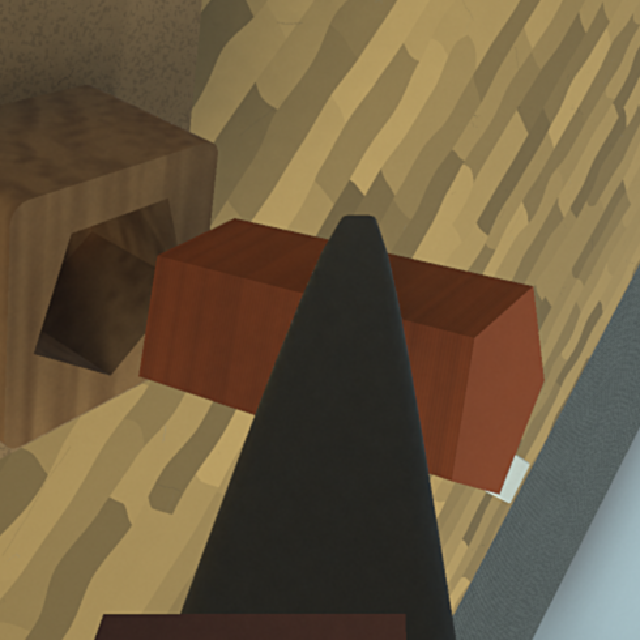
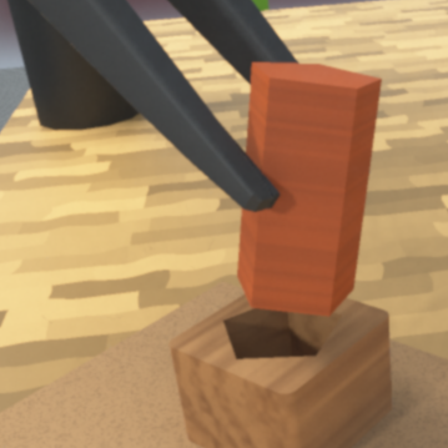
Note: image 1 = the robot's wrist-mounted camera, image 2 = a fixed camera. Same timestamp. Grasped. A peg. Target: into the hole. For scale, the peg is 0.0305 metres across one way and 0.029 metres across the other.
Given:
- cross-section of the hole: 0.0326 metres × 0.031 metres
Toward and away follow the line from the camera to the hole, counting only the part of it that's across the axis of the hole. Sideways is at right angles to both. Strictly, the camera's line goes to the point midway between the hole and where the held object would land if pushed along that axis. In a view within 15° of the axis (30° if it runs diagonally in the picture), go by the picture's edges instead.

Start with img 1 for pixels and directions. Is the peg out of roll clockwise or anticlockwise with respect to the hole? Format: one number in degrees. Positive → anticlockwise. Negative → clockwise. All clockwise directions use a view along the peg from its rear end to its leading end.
0

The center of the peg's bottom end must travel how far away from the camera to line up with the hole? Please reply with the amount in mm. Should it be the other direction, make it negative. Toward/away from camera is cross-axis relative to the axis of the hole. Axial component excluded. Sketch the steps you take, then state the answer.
Img 1: leading end at [201, 309], hole at [116, 289]
Img 2: leading end at [294, 290], hole at [280, 328]
Let g be the gap along the axis, d the offset away from img 1's camera, and s the offset downward in img 1
s ≈ -4.1 mm
In img 1 it looks 13.4 mm out along the axis: 0.78 g + 0.62 d + 0.01 s = 13.4
In img 2 it looks 9.2 mm out along the axis: 0.85 g - 0.52 d - 0.04 s = 9.2
Solving: g = 13.5 mm, d = 4.7 mm
So: -4.7

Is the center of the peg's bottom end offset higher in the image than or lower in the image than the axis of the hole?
higher
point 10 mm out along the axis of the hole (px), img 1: [158, 314]
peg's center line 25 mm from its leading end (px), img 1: [328, 346]
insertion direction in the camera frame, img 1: [-0.80, -0.34, 0.49]
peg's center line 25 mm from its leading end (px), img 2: [303, 196]
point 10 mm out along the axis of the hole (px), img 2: [277, 295]
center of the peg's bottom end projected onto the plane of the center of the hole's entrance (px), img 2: [298, 334]
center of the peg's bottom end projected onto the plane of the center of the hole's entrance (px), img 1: [145, 277]

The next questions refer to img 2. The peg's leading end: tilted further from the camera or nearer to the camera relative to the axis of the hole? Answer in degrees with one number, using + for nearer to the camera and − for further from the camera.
5

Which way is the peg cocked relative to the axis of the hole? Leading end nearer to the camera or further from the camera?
nearer
